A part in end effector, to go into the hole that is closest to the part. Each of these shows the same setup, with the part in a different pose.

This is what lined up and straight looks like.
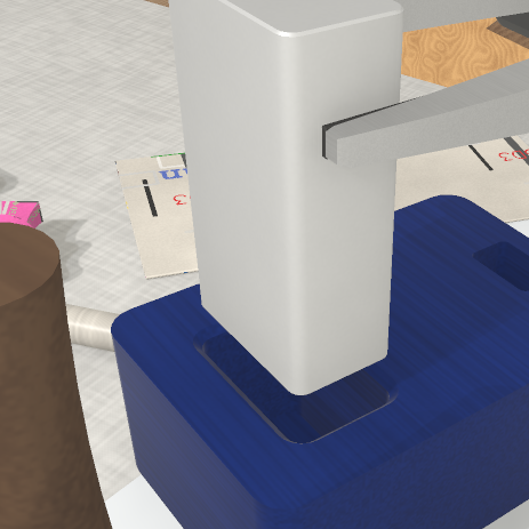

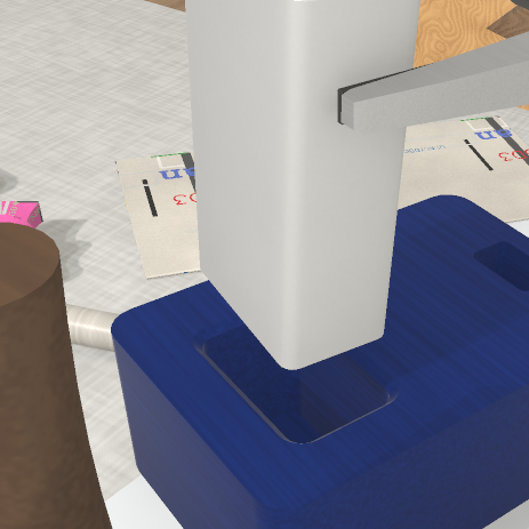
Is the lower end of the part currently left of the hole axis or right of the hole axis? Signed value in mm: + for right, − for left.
-0.4
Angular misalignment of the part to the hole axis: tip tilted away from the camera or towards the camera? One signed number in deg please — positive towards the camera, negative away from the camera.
-2
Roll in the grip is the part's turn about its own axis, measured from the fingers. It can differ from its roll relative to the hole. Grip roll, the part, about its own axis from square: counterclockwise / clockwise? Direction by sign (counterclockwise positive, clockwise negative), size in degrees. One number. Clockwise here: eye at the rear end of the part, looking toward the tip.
-4

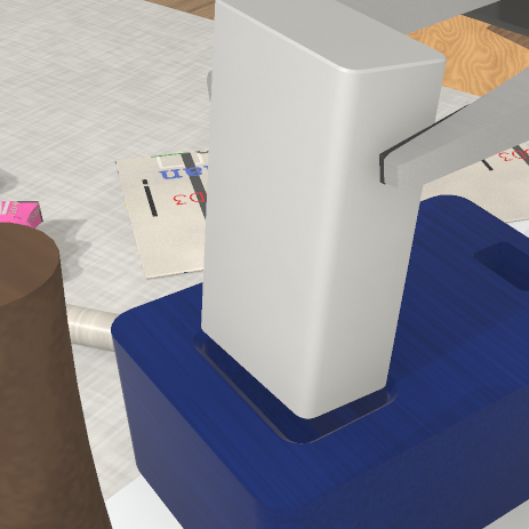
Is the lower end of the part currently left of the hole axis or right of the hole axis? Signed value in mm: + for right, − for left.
-0.3
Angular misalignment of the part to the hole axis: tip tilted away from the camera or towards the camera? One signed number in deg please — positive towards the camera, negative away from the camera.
+3
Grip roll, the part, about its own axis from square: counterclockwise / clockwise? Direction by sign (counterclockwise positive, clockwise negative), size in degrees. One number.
-6

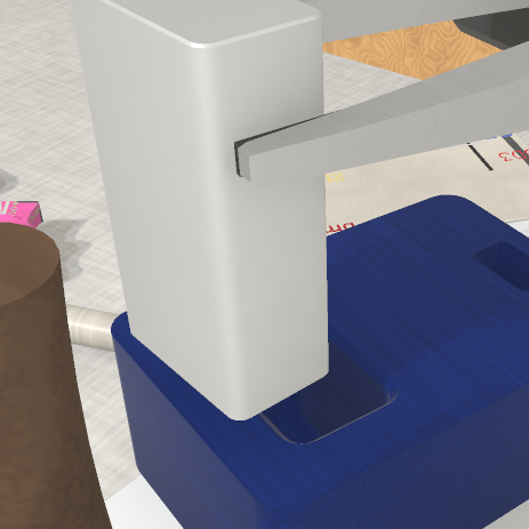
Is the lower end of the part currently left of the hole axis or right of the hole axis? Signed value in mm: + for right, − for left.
-14.0
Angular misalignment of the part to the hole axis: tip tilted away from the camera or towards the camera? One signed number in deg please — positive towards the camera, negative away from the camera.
+1
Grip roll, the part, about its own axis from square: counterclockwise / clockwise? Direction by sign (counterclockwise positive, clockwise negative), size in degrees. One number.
+5
